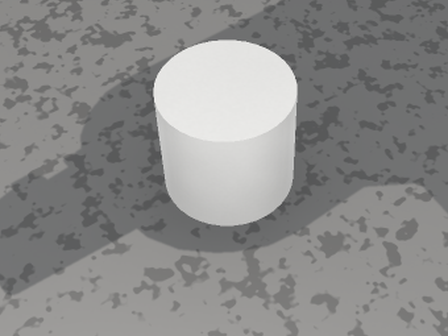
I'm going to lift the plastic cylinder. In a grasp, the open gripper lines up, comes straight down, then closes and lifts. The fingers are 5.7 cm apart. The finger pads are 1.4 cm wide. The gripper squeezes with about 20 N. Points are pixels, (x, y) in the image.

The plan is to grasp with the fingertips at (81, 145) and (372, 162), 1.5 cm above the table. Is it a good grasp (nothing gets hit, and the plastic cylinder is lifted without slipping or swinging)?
Yes
